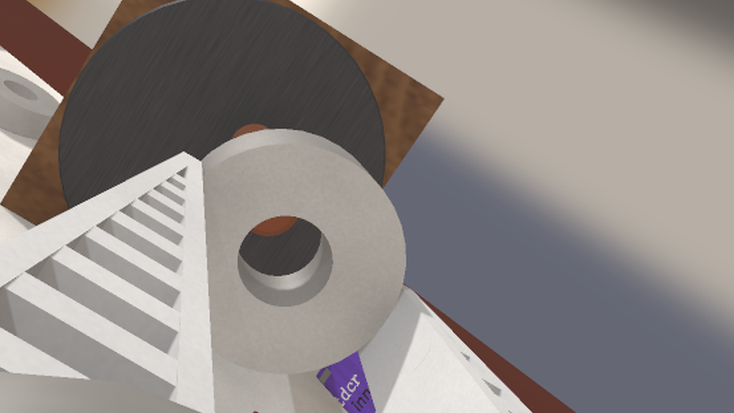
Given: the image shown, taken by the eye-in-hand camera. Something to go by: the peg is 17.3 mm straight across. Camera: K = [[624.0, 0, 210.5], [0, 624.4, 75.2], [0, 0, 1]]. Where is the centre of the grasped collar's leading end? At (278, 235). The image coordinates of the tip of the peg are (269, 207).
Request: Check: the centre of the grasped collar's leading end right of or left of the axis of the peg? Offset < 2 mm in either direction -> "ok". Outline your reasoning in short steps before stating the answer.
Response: Leading end at (278, 235), peg at (269, 207)
Gap along the axis ≈ 16.4 mm
Pushed straight on, it lands at (271, 210)
Its miss has a component of 1.9 px right
Scale that way ≈ 3.84 px/mm
Offset = 1.9 / 3.84 = 0.5 mm
=> ok

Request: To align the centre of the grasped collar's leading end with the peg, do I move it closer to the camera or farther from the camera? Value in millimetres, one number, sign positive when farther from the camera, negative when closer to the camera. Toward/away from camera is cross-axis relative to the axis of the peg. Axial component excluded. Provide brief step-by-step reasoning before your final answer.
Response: Leading end at (278, 235), peg at (269, 207)
Gap along the axis ≈ 16.4 mm
Pushed straight on, it lands at (271, 210)
Its miss has a component of 3.8 px farther from the camera
Scale that way ≈ 3.69 px/mm
Offset = 3.8 / 3.69 = 1.0 mm
=> -1.0

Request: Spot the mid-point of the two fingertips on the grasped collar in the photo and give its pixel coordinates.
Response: (279, 252)

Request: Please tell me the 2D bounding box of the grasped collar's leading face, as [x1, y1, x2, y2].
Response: [170, 129, 386, 336]

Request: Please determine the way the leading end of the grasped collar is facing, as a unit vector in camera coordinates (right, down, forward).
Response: [0.01, -0.13, 0.99]
